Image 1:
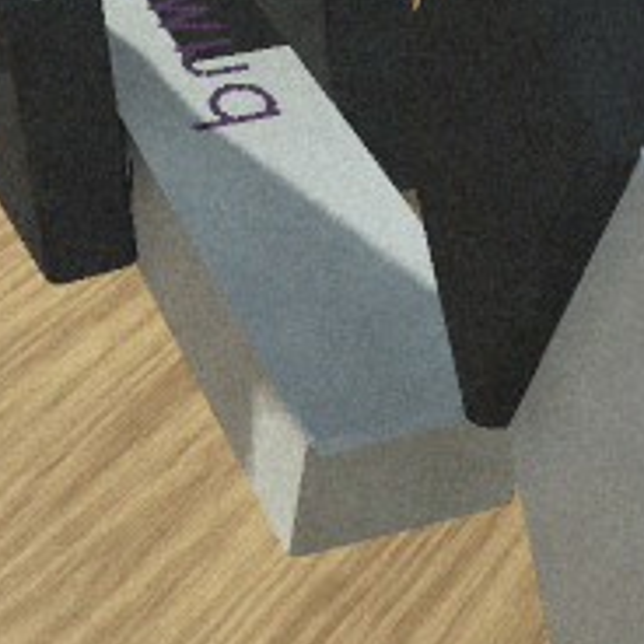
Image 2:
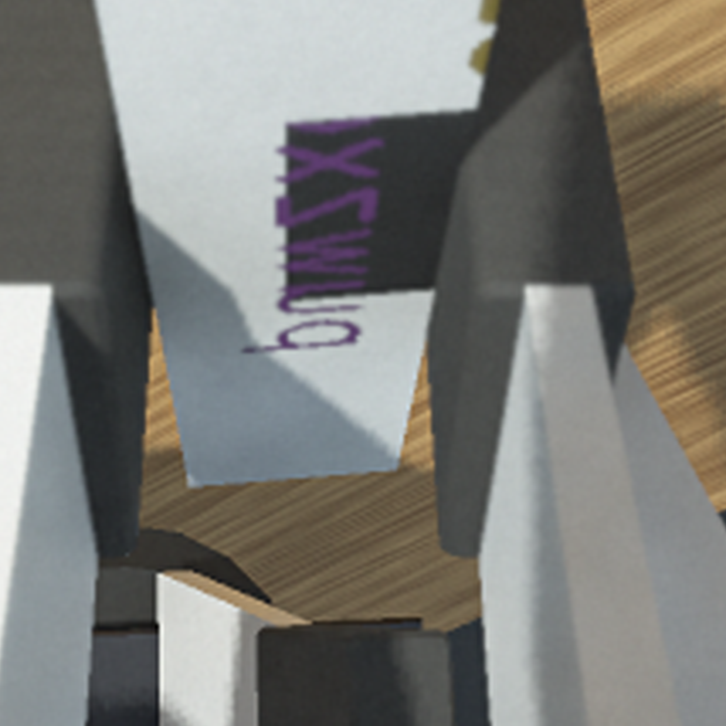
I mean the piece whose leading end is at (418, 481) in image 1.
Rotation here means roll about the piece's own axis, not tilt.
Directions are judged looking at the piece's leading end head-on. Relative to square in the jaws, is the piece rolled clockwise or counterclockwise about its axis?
Clockwise
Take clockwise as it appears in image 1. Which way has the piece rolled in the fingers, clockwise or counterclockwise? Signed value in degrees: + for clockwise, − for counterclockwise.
5
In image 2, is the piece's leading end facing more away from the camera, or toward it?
Away
